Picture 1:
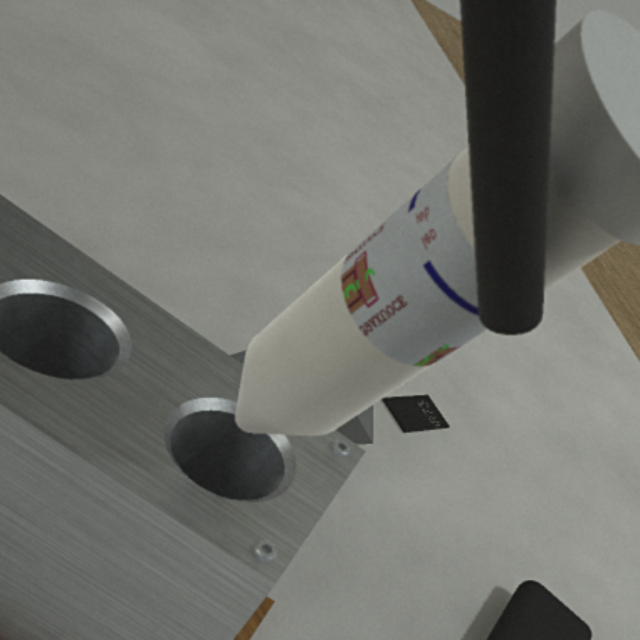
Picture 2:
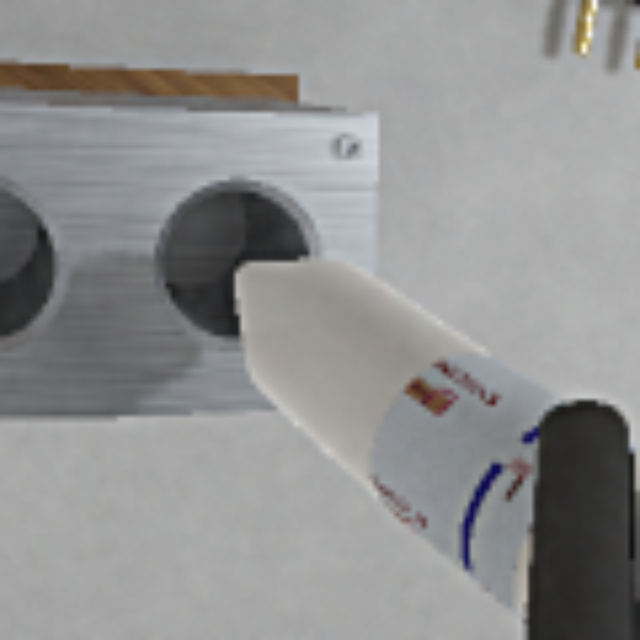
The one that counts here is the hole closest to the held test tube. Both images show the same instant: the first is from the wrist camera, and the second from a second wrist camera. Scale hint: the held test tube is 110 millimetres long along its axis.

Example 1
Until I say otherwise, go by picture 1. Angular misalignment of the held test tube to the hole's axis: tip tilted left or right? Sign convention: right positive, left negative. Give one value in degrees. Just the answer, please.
-12
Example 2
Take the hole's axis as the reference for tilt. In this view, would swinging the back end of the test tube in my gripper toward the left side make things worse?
No
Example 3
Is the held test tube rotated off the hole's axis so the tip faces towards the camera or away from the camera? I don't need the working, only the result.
Away
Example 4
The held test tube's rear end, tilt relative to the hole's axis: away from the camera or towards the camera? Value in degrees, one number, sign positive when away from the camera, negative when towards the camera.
-15
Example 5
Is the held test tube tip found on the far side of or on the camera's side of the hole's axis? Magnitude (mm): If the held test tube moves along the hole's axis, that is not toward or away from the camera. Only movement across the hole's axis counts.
Camera's side, 0.2 mm
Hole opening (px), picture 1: (233, 448)
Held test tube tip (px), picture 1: (248, 419)
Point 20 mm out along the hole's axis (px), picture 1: (271, 387)
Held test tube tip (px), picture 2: (250, 278)
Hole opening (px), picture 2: (240, 267)
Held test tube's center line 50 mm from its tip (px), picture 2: (429, 421)
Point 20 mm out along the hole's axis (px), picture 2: (269, 289)
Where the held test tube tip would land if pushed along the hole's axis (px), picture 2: (237, 268)
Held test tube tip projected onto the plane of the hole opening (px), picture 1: (230, 447)
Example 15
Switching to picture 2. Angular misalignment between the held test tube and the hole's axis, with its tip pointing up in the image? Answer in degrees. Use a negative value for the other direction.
13
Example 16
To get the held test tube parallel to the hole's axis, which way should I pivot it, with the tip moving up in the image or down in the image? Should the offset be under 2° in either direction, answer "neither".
Down
